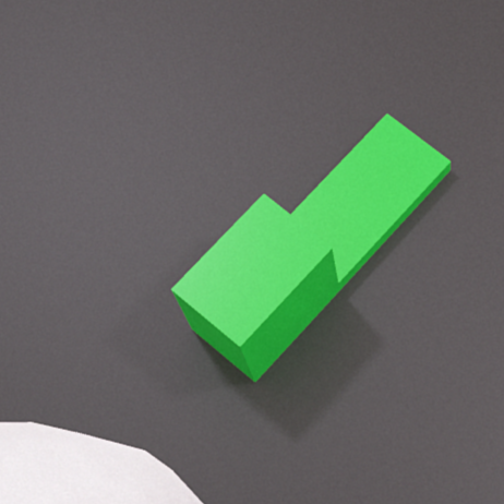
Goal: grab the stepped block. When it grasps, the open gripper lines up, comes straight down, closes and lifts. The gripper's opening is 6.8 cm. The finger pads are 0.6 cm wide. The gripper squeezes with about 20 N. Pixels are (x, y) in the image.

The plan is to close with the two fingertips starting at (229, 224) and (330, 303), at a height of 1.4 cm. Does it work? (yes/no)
yes
